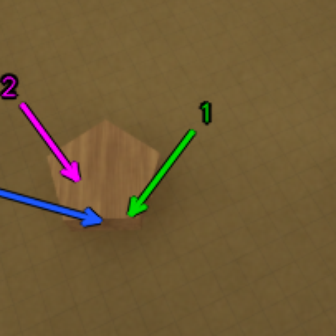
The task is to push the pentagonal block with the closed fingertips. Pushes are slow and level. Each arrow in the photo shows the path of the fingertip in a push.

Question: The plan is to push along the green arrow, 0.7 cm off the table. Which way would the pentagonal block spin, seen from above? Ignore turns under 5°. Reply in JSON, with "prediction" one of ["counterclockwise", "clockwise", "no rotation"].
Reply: {"prediction": "clockwise"}
